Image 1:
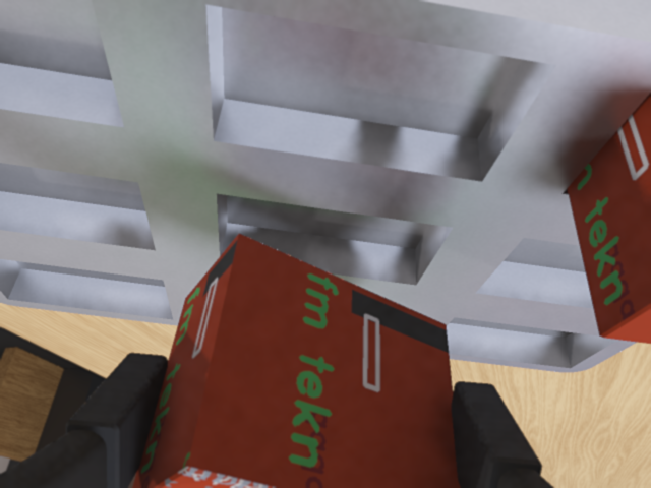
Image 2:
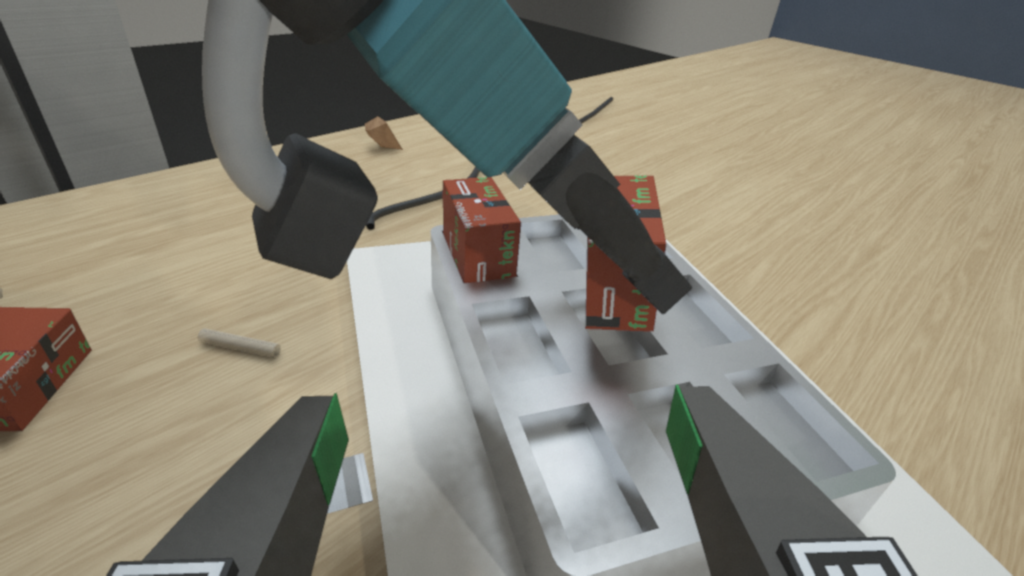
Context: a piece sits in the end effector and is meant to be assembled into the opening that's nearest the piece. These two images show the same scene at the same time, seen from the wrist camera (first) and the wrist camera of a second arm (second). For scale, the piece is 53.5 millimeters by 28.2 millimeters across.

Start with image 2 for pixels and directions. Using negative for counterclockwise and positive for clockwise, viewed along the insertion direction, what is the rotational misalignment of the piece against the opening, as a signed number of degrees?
+24.4°

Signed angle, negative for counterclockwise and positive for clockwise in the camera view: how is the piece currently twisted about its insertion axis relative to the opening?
24.4°

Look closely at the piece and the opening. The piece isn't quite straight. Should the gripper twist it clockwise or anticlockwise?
anticlockwise

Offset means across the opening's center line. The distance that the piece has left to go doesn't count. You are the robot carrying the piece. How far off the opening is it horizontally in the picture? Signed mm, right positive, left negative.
-0.6 mm

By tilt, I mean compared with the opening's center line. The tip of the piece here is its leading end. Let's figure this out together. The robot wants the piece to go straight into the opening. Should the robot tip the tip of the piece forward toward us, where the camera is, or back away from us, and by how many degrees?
Forward toward us, 4.8 degrees.

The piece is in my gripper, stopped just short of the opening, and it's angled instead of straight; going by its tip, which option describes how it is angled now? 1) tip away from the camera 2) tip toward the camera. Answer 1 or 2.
1

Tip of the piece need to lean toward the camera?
Yes

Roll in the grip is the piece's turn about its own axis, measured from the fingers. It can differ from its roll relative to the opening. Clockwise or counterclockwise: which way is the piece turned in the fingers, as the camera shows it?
clockwise

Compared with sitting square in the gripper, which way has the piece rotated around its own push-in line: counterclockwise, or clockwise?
It has rotated clockwise, by 29.6 degrees.

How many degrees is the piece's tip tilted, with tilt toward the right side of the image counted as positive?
6.1°

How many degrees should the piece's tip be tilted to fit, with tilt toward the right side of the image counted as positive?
-6.1°

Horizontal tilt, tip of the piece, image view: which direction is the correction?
Left

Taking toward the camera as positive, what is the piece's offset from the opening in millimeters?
2.1 mm

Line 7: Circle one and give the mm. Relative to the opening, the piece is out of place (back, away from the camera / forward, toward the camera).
Forward, toward the camera, 2.1 mm

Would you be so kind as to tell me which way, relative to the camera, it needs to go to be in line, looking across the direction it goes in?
Away from the camera
